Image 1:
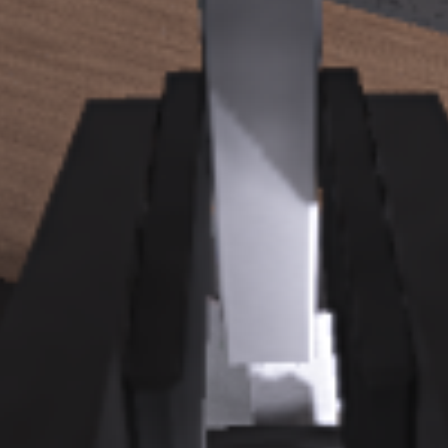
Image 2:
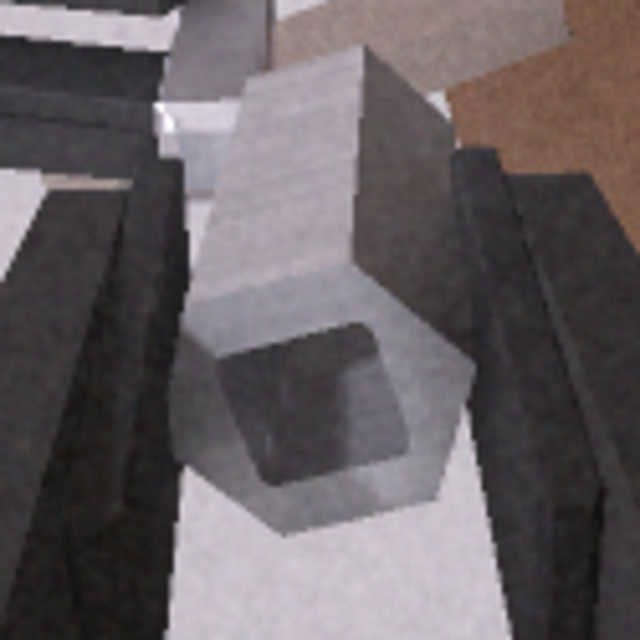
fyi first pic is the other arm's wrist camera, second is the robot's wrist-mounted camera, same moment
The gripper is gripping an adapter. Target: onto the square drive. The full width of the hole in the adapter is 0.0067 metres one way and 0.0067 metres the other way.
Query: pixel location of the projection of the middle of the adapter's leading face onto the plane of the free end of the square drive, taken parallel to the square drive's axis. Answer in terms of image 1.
(271, 254)
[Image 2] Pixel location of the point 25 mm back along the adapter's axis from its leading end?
(316, 379)
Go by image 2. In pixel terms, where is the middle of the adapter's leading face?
(338, 154)
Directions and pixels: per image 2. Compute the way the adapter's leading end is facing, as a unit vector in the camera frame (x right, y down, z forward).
[-0.02, -0.32, 0.95]
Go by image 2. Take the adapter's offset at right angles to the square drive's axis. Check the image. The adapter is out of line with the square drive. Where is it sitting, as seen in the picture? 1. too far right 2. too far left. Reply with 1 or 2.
1
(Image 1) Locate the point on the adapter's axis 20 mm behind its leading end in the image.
(276, 405)
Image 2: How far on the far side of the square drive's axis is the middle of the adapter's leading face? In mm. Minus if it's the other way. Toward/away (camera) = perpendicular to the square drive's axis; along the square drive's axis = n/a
-0.9
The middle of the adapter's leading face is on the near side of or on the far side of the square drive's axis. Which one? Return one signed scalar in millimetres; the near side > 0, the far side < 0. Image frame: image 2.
0.9
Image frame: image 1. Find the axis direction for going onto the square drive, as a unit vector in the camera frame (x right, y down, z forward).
[0.03, -0.77, -0.64]
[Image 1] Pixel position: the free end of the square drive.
(268, 336)
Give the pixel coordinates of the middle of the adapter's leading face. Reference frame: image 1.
(271, 258)
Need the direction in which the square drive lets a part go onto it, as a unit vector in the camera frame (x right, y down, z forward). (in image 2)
[-0.08, -0.33, 0.94]
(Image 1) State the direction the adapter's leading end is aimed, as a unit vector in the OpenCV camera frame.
[0.02, -0.81, -0.59]
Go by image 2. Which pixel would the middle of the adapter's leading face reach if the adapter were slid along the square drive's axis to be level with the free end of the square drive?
(337, 150)
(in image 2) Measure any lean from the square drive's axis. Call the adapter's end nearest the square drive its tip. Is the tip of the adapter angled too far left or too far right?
Too far right
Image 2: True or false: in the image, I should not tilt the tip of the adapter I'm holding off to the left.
False
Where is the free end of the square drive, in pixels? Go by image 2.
(211, 160)
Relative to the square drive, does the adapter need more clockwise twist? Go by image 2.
Yes.
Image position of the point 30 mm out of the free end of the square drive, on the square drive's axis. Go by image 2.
(174, 453)
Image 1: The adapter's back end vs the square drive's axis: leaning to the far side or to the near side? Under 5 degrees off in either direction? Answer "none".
none
